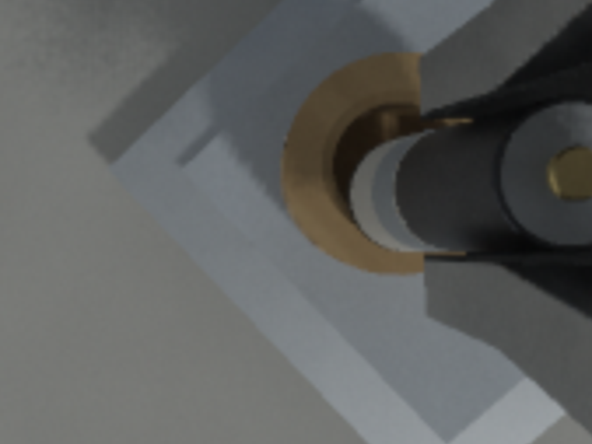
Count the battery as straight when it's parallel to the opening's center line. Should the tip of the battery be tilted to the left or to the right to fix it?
The tip should be tilted to the right.
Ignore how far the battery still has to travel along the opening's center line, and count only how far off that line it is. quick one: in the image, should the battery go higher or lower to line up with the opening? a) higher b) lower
a
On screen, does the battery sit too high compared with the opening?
No
